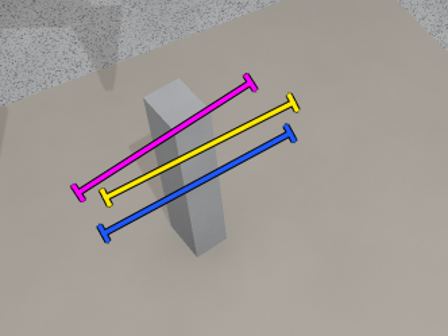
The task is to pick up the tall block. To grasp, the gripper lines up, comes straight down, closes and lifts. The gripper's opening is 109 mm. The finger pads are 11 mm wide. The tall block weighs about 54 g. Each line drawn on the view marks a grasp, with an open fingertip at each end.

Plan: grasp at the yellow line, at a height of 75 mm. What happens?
It's held firmly, and lifts cleanly.
